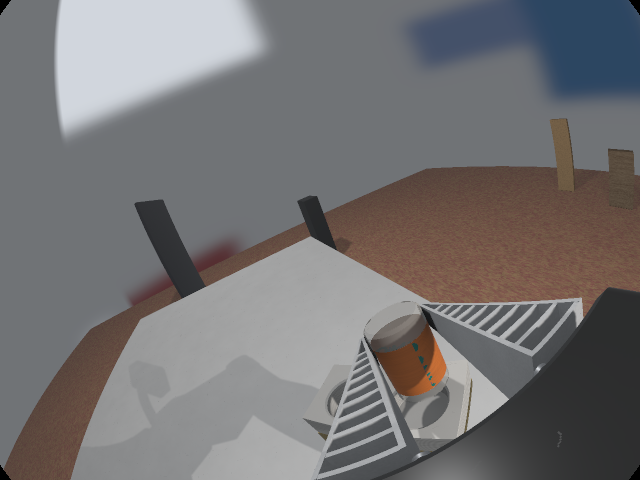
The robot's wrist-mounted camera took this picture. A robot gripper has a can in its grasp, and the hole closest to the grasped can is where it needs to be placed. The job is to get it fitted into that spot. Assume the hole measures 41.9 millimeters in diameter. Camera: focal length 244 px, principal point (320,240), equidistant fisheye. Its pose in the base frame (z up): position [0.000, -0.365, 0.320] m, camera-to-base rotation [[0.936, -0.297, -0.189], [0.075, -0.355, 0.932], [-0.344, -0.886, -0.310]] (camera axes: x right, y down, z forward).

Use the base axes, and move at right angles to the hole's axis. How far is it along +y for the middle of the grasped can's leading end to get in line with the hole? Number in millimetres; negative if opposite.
-5.3
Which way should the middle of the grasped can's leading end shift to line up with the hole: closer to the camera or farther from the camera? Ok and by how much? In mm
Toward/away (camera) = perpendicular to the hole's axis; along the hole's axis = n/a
closer, 4.1 mm
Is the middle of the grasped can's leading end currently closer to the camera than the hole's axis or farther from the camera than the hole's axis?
farther
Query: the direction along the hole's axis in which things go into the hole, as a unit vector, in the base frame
[0.15, -0.07, -0.99]
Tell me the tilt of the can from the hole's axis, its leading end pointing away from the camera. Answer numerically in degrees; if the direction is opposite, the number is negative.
-12.5
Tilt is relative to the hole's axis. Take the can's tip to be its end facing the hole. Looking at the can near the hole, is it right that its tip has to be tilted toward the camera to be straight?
No
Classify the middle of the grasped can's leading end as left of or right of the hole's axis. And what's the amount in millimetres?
right, 8.8 mm
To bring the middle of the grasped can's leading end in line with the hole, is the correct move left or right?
left
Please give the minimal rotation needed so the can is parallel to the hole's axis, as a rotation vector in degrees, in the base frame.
[12, 3, 2]
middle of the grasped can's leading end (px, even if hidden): (423,383)
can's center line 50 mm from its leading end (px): (395,327)
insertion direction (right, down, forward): [0.47, 0.85, 0.22]
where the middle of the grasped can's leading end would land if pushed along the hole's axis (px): (427,391)
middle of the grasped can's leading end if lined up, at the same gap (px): (413,393)
